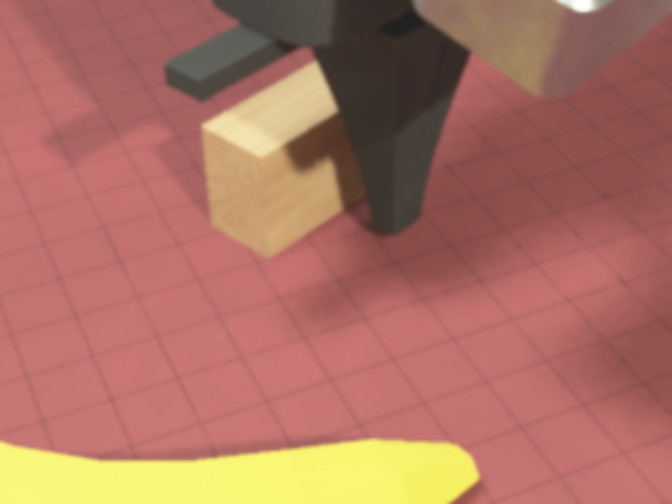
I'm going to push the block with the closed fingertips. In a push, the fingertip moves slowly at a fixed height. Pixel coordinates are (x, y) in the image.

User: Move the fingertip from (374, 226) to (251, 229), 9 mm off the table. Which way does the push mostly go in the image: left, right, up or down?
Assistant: left

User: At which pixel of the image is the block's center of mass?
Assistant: (299, 152)

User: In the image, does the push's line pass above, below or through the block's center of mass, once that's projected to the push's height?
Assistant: Below it

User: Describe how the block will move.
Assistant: It slides, and turns clockwise by about 20° (seen from above).
